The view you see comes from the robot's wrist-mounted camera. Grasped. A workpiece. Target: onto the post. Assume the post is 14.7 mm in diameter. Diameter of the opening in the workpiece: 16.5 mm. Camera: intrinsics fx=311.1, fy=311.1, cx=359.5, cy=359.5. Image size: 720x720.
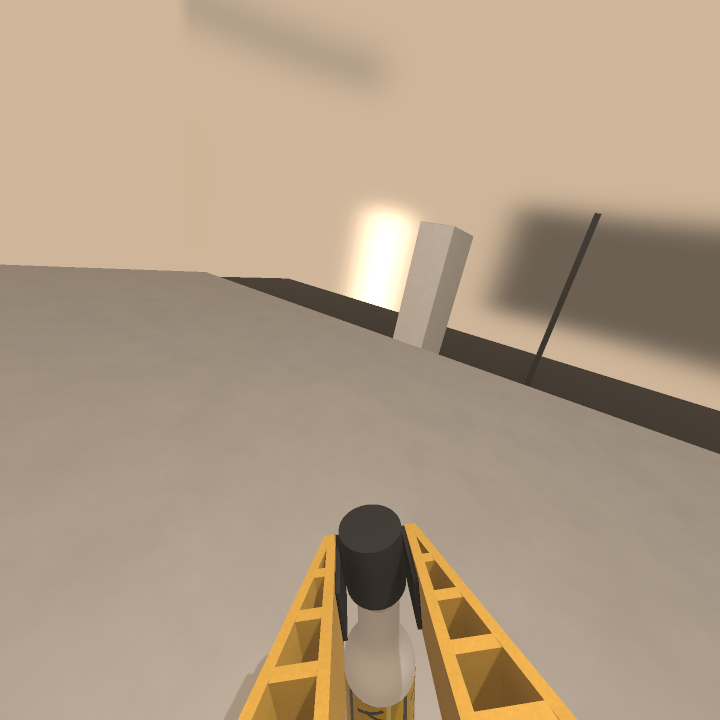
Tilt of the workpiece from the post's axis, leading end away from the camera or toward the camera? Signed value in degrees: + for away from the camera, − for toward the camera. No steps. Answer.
0
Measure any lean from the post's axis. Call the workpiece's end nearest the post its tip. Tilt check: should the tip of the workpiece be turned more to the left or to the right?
left
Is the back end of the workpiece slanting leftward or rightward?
It slants leftward.
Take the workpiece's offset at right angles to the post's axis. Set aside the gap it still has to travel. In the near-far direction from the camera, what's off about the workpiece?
It's too near the camera.
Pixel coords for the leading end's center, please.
[376, 580]
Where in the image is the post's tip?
[378, 592]
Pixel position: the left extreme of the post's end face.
[357, 591]
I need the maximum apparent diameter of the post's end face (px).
42 px
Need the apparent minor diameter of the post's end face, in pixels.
40 px
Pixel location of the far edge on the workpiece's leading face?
[375, 555]
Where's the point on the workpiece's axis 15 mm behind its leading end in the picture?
[371, 543]
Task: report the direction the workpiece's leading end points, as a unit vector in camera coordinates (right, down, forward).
[0.11, 0.96, 0.25]
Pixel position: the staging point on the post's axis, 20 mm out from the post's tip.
[377, 545]
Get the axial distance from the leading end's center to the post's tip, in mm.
8.4 mm
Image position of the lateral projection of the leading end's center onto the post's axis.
[377, 572]
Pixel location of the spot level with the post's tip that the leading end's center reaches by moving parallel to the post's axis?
[376, 600]
